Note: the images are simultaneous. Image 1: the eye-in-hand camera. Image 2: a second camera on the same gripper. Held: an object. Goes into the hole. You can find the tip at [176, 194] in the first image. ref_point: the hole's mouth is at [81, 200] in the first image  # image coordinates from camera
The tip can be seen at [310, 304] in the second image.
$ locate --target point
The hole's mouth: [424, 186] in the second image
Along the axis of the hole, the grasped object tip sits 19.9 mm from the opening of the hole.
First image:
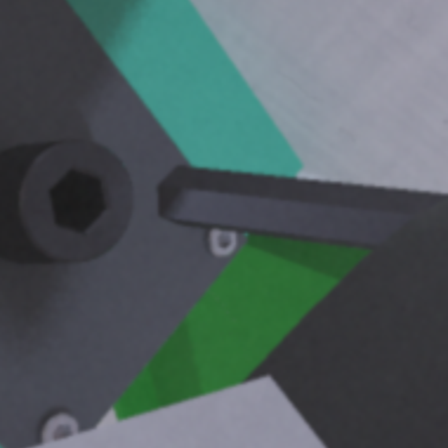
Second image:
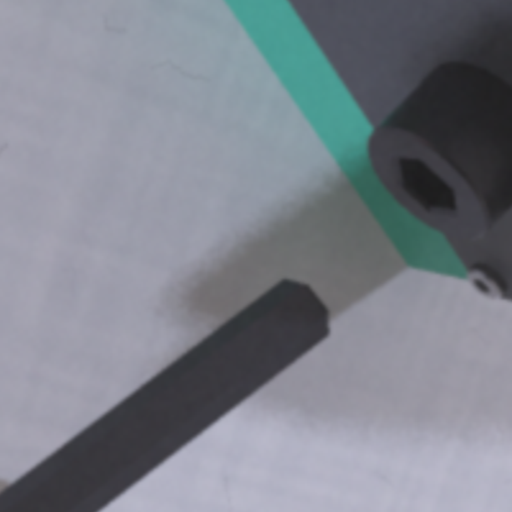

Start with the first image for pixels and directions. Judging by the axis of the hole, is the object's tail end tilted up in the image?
no

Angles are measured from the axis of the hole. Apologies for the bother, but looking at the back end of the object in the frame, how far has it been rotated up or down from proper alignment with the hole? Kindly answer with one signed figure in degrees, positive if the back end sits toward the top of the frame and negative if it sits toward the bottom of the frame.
-8°

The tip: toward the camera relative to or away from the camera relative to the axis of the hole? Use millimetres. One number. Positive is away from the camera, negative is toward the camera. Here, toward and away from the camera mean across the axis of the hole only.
0.1

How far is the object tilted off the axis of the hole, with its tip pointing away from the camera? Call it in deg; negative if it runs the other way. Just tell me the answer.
-6

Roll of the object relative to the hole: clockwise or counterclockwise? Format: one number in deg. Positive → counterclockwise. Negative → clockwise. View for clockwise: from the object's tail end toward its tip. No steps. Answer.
-1
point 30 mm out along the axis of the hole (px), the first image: [228, 192]
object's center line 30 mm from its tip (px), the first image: [356, 216]
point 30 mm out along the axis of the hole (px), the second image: [251, 364]
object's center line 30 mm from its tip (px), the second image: [112, 454]
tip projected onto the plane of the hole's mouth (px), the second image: [424, 186]
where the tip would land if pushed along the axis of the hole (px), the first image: [81, 200]
